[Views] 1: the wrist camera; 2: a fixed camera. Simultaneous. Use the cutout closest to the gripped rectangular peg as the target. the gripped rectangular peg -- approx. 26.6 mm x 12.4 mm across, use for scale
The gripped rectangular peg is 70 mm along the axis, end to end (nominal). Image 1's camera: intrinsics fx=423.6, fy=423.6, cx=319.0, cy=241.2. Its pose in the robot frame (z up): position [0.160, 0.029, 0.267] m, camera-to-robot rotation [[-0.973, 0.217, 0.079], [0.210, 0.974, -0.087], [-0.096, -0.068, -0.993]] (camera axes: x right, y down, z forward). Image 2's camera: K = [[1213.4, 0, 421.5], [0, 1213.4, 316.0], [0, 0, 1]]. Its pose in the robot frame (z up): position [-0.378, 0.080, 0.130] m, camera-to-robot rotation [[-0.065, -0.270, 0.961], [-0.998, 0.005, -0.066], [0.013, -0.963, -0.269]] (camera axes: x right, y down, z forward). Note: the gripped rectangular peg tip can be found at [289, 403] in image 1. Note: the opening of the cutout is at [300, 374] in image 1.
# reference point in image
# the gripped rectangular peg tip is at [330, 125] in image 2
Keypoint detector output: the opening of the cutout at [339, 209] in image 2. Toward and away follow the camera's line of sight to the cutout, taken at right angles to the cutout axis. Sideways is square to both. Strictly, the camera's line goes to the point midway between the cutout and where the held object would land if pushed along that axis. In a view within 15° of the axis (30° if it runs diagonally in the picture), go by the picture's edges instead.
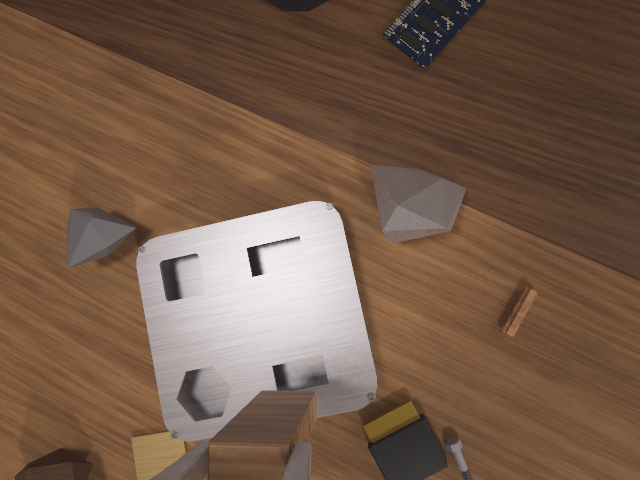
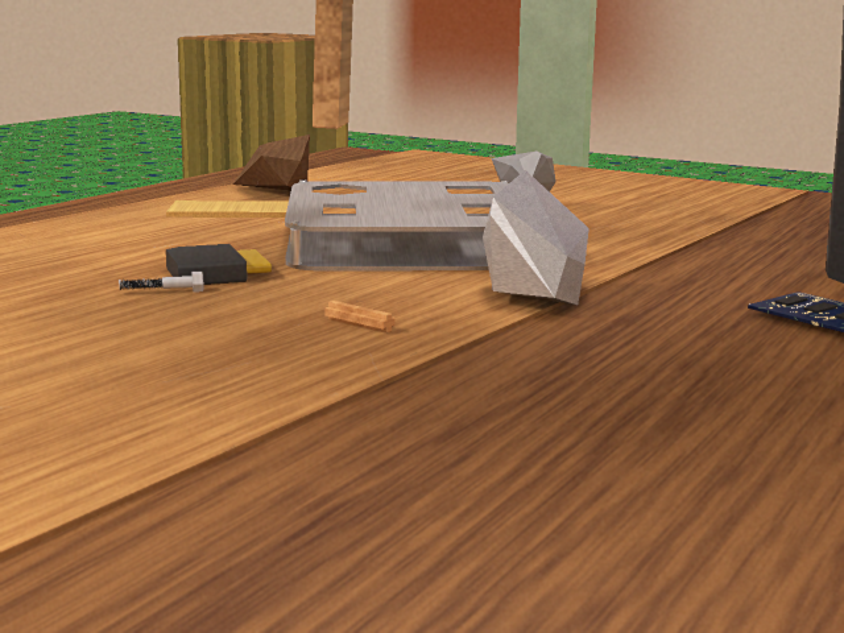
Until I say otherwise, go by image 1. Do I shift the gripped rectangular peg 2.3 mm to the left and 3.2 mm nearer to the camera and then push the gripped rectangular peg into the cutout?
No. Swing the gripped rectangular peg's rear end 2° to the right, pivoting on its tip. Turn it 11° anticlockwise, as seen from its rear end. Then make that move, and slide it straight in.
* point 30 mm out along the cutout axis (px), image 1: [291, 389]
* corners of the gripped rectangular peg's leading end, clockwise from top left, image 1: [263, 391], [315, 392], [315, 415], [263, 414]
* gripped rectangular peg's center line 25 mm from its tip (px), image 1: [278, 419]
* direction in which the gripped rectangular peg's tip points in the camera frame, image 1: [0.12, 0.10, 0.99]
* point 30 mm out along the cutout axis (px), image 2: [339, 148]
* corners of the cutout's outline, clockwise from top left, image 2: [323, 203], [355, 203], [356, 215], [322, 215]
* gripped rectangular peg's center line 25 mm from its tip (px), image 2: [332, 72]
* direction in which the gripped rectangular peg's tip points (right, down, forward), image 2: [-0.05, 0.97, 0.25]
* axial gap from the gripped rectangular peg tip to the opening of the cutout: 40.6 mm
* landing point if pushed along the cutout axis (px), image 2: [331, 209]
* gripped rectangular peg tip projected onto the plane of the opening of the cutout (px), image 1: [300, 381]
